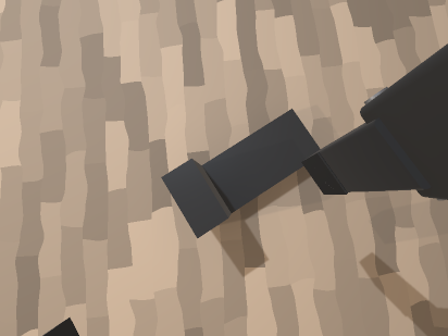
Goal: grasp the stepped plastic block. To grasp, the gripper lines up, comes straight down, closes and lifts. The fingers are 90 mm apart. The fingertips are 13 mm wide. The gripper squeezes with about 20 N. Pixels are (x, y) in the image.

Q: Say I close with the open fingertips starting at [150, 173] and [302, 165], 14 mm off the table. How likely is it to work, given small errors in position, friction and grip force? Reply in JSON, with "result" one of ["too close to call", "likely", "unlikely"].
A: {"result": "too close to call"}
